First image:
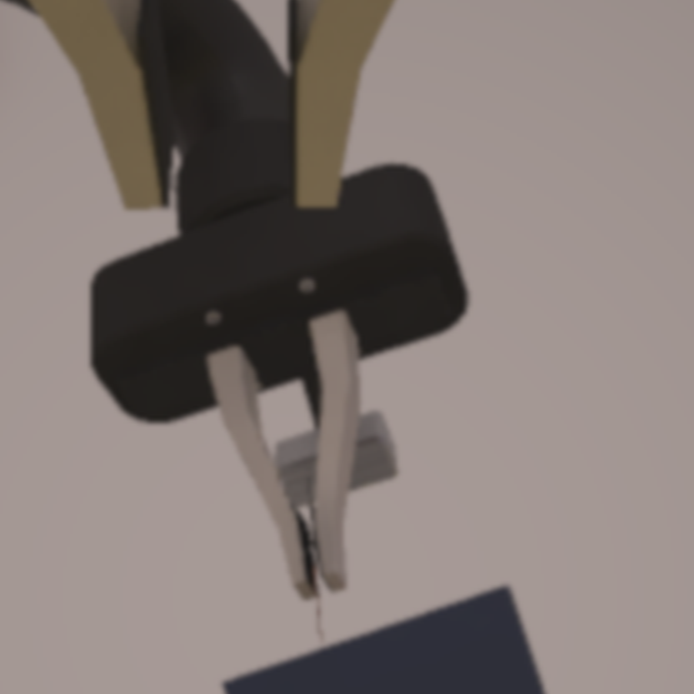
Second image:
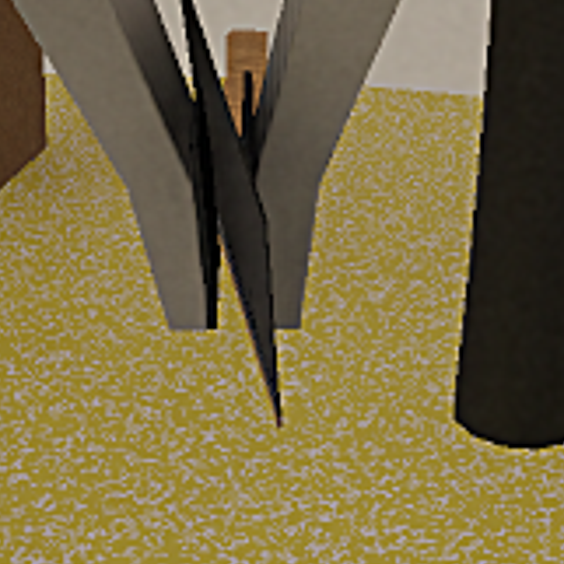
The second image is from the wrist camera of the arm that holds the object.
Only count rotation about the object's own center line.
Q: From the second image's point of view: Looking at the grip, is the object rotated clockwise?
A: No
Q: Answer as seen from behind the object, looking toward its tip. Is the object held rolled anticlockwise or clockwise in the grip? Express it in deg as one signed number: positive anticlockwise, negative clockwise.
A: +16.5
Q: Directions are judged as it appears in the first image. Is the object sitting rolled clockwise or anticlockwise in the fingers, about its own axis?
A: Clockwise
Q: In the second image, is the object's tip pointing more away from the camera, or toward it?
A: Away
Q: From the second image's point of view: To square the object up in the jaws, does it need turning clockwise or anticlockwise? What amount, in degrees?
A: 16.5° clockwise
